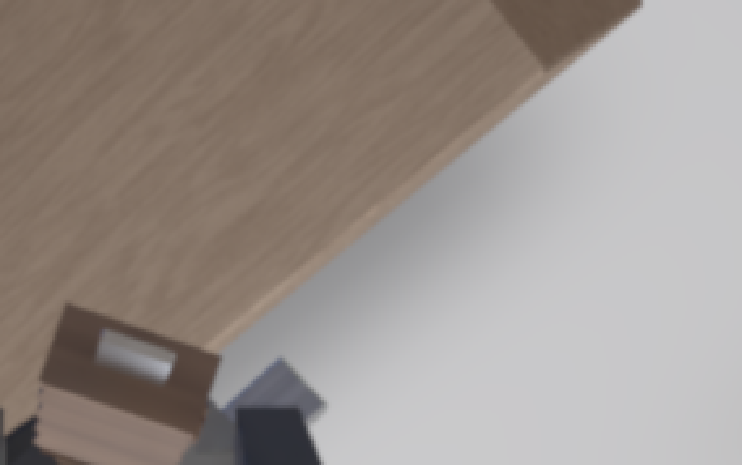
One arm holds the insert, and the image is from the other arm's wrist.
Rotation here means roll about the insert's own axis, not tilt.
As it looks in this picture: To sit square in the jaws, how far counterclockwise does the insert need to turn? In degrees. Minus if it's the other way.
-29
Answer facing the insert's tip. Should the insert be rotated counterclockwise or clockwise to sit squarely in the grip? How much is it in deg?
clockwise, 29 degrees
